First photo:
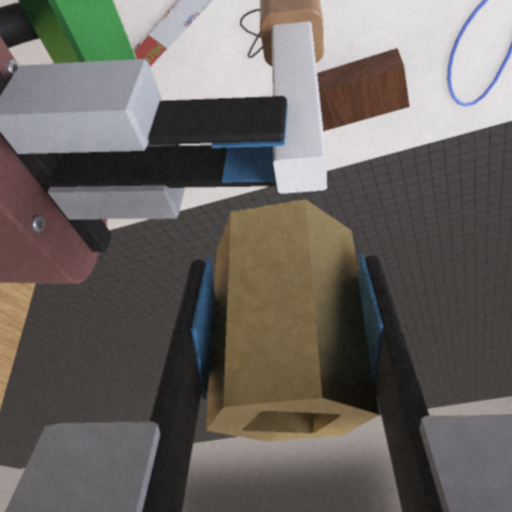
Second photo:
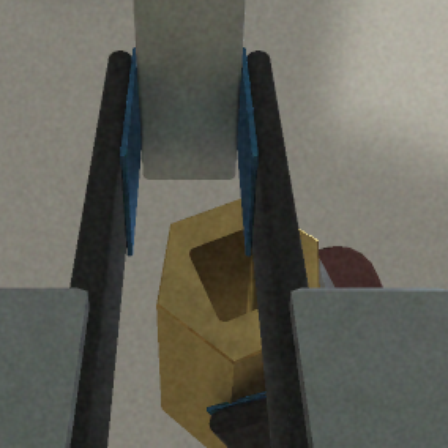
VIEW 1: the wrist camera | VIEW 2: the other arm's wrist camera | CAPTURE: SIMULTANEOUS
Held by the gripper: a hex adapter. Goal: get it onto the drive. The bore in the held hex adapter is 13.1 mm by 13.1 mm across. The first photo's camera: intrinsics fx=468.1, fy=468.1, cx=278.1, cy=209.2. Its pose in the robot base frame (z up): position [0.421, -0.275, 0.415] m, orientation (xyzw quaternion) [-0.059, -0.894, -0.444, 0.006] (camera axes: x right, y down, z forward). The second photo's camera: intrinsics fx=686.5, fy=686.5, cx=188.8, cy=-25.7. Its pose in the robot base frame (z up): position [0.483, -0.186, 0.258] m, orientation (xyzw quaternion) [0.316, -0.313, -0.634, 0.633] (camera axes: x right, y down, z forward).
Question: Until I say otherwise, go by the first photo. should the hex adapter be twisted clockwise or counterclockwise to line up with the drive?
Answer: counterclockwise
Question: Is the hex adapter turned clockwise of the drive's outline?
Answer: Yes.
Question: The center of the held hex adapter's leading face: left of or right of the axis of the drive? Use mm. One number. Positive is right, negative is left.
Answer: -5
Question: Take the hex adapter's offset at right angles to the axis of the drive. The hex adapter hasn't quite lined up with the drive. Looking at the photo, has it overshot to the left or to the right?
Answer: It has overshot to the left.
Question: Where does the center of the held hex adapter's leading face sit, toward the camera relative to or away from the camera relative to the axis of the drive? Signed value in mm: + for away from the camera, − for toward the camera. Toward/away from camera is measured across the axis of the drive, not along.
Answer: -8
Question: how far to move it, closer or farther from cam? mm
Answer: farther, 8 mm
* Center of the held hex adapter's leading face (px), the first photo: [282, 240]
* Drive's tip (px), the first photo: [301, 175]
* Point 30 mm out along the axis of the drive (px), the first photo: [307, 281]
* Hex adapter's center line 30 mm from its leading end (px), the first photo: [288, 389]
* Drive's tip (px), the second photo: [189, 143]
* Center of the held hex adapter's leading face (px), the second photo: [240, 270]
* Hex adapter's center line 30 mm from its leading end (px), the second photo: [233, 363]
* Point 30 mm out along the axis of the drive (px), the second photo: [189, 265]
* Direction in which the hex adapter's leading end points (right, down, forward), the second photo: [0.00, -0.82, -0.58]
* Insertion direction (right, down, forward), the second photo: [0.00, -0.82, -0.57]
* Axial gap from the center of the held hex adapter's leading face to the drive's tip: 24 mm
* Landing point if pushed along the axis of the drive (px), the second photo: [248, 168]
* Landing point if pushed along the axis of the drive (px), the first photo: [280, 154]
